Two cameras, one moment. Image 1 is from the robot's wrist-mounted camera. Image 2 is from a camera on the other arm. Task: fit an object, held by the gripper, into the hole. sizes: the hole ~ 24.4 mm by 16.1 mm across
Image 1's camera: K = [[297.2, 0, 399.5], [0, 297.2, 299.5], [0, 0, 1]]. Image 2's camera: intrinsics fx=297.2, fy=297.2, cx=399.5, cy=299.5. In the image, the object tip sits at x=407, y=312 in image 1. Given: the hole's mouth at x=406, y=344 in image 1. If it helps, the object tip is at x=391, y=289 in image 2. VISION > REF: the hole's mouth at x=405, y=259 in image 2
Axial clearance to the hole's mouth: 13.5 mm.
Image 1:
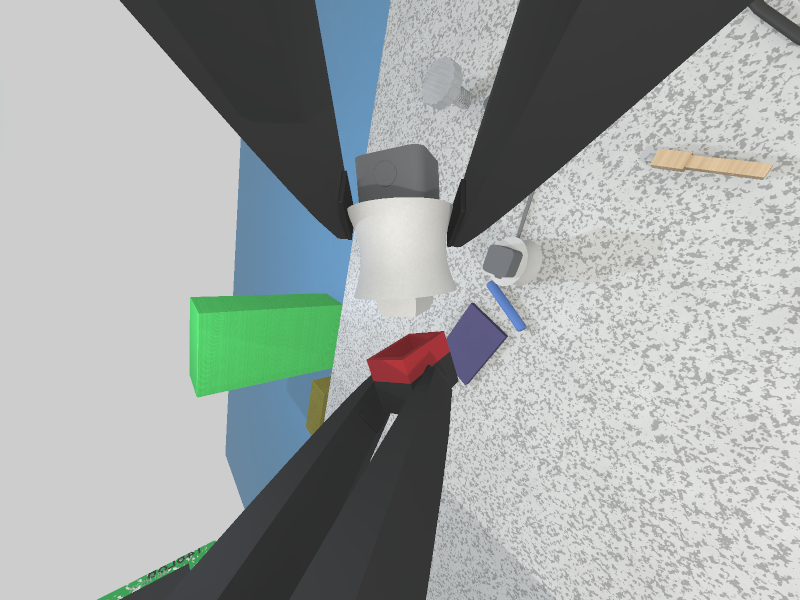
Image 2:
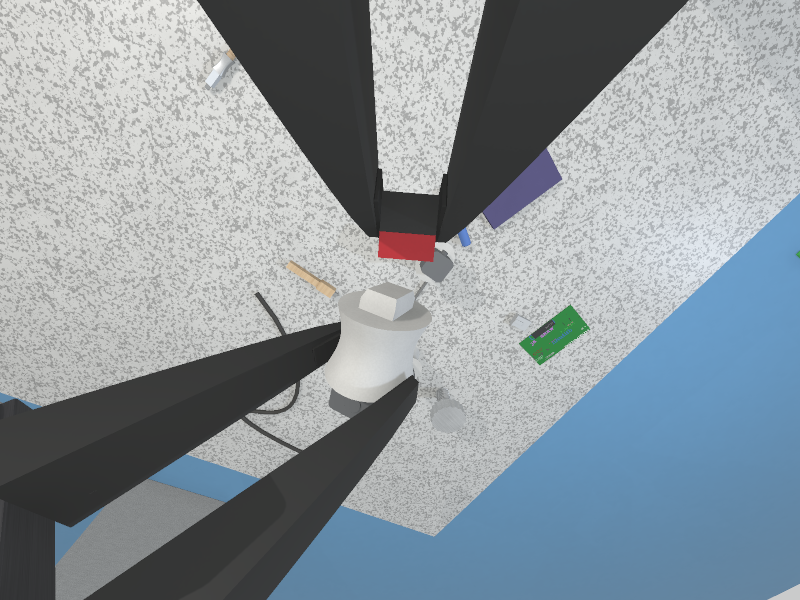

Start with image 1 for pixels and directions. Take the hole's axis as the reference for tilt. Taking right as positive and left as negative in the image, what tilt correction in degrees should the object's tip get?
13°

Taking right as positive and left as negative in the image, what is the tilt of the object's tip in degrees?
-13°

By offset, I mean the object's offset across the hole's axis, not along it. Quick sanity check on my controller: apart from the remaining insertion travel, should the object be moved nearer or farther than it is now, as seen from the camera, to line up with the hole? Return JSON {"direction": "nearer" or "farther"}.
{"direction": "farther"}

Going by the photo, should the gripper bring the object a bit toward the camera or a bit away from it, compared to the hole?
A bit away from the camera, 2.2 mm.

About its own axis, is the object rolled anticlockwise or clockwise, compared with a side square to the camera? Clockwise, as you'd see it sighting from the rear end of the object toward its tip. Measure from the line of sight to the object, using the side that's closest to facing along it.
clockwise

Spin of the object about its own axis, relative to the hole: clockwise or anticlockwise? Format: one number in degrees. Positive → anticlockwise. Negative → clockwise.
20

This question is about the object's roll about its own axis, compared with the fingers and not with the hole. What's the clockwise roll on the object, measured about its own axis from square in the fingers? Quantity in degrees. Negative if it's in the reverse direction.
22
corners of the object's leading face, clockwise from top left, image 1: x=382, y=317, x=401, y=308, x=430, y=308, x=415, y=317
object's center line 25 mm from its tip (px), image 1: x=403, y=251
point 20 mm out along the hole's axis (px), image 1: x=392, y=300
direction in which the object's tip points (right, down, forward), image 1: [0.07, 0.99, 0.12]
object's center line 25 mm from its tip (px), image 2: x=378, y=340
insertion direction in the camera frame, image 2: [0.08, -0.99, -0.15]
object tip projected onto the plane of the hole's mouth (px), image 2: x=394, y=258
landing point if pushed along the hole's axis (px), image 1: x=417, y=343

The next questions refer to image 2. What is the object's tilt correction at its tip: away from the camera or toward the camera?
The tip needs 9° away from the camera.
